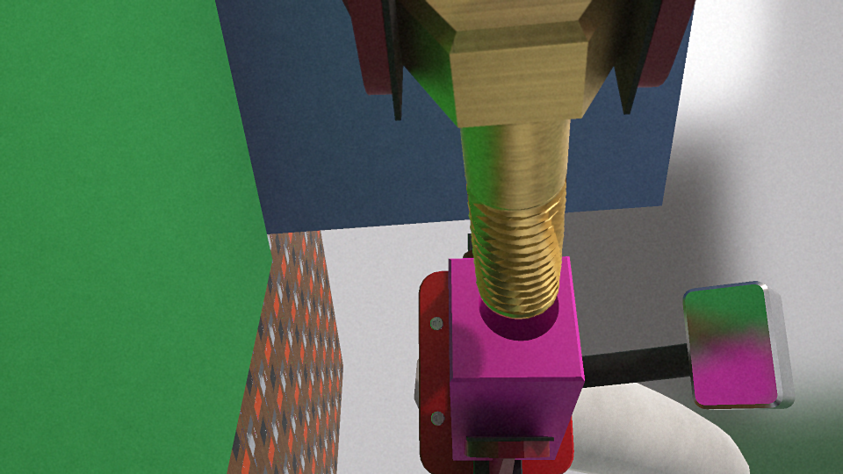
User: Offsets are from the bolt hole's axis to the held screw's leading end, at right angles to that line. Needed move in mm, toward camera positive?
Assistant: -1.8 mm
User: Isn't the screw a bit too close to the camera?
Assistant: Yes
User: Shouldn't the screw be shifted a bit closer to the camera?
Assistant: No
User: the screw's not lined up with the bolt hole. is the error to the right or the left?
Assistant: to the left
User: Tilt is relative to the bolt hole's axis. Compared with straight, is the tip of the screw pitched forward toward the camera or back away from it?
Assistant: The tip is pitched forward toward the camera.
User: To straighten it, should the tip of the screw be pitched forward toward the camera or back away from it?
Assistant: The tip should be pitched back away from the camera.
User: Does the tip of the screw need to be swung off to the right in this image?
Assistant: No.
